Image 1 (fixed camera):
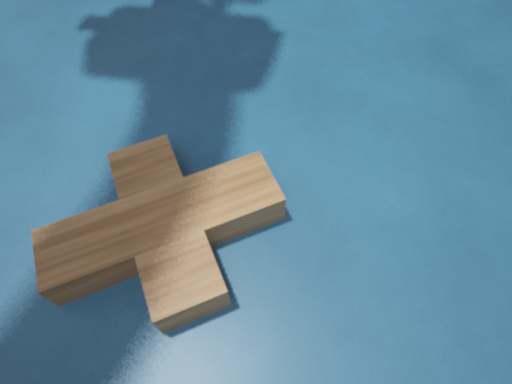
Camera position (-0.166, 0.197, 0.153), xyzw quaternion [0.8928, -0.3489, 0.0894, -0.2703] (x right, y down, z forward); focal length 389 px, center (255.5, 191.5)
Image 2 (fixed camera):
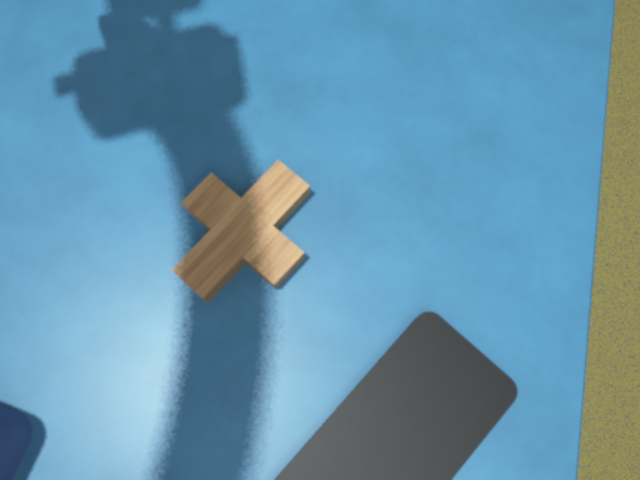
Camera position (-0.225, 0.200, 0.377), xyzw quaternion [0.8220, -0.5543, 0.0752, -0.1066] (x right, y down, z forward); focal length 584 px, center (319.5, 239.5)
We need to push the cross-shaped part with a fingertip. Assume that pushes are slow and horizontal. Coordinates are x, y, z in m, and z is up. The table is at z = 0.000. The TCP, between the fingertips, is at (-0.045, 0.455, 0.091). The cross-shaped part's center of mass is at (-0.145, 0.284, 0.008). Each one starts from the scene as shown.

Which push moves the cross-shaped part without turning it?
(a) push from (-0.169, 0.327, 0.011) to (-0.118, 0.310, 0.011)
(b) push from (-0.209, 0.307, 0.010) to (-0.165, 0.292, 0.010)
(b)
